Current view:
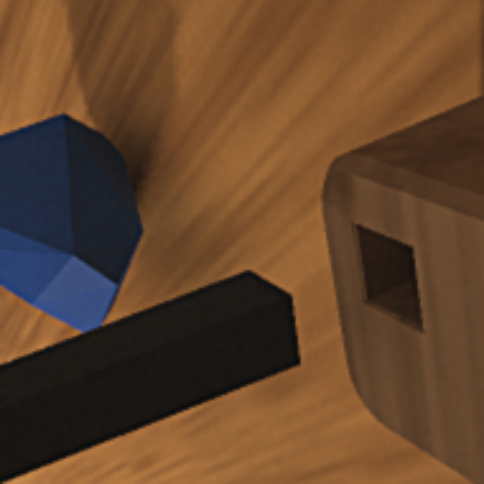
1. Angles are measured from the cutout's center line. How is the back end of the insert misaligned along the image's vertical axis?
Tilted up
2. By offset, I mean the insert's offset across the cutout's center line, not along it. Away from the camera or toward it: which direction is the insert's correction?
Toward the camera.
